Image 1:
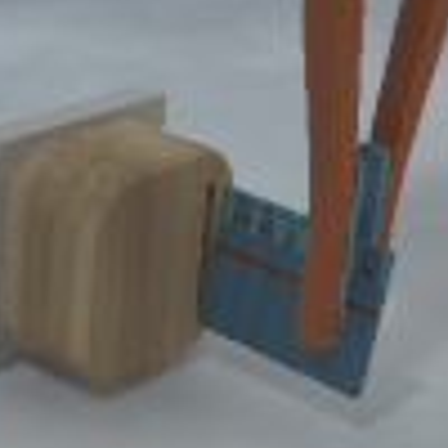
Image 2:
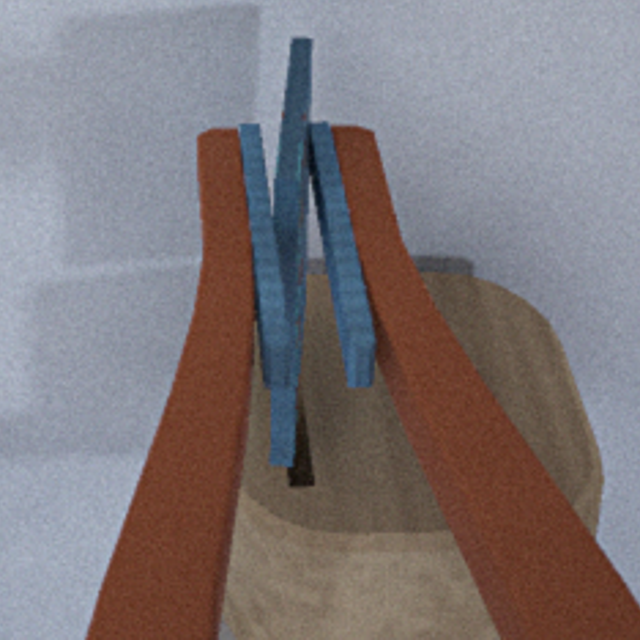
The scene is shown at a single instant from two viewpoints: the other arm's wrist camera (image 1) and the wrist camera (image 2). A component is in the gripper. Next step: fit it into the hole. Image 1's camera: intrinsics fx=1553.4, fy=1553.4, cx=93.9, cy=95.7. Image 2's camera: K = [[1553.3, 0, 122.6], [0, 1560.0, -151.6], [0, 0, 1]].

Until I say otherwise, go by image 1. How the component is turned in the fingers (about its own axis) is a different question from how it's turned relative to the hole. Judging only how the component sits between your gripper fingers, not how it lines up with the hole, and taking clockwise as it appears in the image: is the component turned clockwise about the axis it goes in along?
Yes
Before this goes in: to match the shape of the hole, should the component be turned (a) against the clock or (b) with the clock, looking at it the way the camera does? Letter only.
a
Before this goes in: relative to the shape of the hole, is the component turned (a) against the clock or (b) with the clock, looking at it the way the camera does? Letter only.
b
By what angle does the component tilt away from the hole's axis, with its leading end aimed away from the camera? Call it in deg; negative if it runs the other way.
-1
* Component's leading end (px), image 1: (213, 254)
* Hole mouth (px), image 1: (205, 251)
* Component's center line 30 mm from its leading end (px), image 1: (364, 321)
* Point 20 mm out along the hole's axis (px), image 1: (303, 290)
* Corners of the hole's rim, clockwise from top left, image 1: (206, 184), (216, 181), (204, 315), (195, 319)
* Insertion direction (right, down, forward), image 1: [-0.73, -0.25, 0.63]
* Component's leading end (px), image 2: (289, 377)
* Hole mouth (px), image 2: (289, 390)
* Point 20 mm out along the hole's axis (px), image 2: (292, 229)
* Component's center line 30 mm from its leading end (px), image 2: (294, 120)
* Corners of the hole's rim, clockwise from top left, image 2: (267, 306), (290, 306), (315, 486), (289, 487)
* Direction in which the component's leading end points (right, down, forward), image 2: [0.03, 0.92, 0.39]
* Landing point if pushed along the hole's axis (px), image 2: (289, 389)
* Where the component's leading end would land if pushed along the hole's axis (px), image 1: (205, 251)
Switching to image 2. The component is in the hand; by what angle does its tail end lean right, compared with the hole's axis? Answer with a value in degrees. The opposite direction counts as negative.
0
